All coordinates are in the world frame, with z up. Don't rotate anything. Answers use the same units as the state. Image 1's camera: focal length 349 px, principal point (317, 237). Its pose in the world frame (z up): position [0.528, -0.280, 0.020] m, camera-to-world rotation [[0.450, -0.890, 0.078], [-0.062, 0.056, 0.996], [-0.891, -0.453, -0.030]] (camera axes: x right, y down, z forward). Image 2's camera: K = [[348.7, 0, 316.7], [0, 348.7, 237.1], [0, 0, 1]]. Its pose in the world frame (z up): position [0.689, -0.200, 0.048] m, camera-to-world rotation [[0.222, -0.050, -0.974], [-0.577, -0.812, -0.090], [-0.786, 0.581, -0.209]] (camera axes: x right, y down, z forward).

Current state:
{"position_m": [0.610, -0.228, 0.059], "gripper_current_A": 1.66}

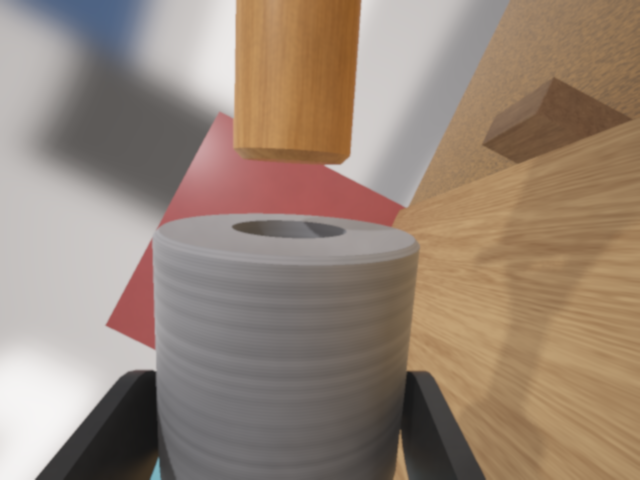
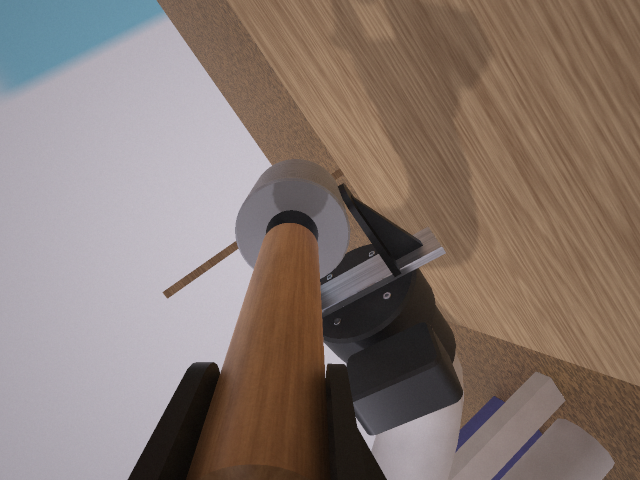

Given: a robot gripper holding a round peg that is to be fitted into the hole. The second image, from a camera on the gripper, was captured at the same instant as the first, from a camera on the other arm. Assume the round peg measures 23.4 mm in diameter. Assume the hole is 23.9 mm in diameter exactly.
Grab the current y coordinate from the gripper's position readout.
-0.228 m

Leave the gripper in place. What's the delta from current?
[0.000, 0.000, 0.000]
